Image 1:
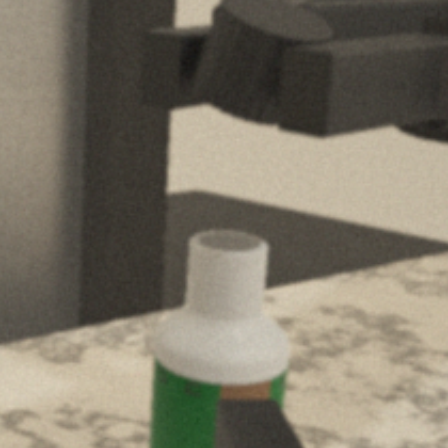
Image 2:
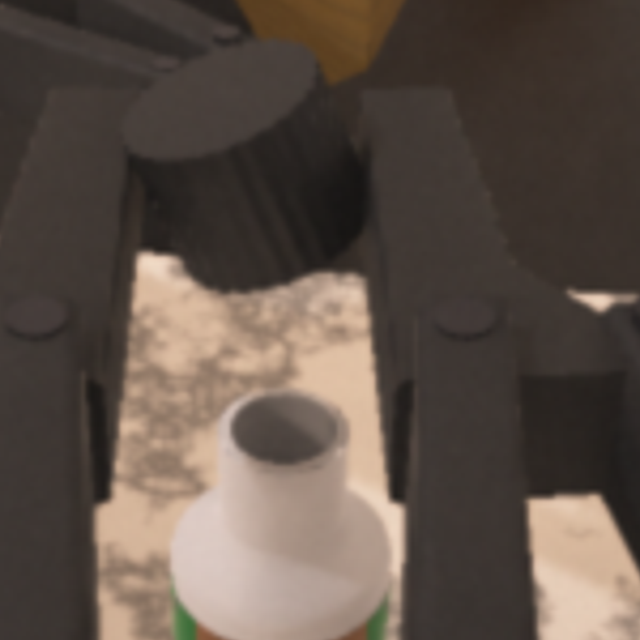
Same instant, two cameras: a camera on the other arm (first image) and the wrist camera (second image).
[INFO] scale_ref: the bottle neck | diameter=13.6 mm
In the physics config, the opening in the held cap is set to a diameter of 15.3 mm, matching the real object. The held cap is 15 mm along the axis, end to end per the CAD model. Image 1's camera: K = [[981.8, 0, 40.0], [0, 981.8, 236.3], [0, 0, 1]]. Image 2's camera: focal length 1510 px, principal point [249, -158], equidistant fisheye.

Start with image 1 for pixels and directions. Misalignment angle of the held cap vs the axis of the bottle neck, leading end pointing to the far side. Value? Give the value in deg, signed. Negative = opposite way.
14
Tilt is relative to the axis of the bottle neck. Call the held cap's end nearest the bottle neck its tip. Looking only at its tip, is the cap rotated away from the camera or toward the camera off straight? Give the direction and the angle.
Away from the camera, 14°
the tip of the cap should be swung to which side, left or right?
right
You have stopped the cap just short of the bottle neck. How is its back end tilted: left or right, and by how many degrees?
Right, 16°
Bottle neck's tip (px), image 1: [228, 242]
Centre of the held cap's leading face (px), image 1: [244, 98]
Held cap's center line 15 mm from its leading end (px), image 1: [276, 16]
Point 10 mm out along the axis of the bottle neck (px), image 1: [232, 187]
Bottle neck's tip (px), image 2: [283, 428]
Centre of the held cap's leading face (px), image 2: [277, 228]
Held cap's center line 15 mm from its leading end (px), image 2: [219, 99]
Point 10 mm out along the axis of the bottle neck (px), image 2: [285, 355]
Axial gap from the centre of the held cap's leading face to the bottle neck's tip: 26 mm
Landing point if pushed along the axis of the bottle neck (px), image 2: [274, 429]
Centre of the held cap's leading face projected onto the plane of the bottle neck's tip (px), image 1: [233, 243]
